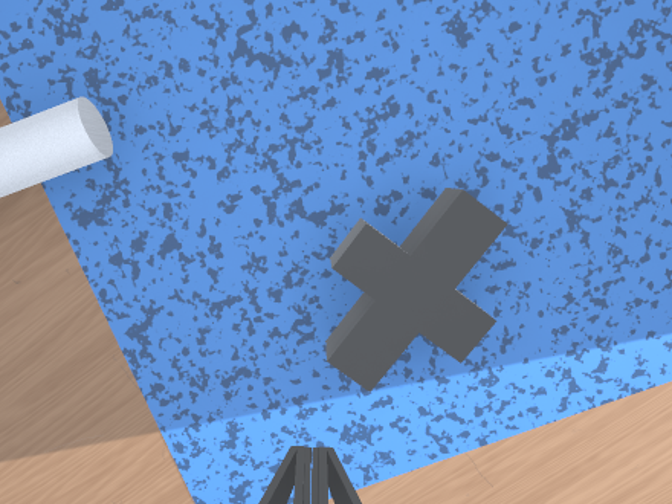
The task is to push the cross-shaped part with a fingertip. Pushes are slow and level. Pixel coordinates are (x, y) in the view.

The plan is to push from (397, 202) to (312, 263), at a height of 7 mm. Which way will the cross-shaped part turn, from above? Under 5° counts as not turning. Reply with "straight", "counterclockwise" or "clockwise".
counterclockwise
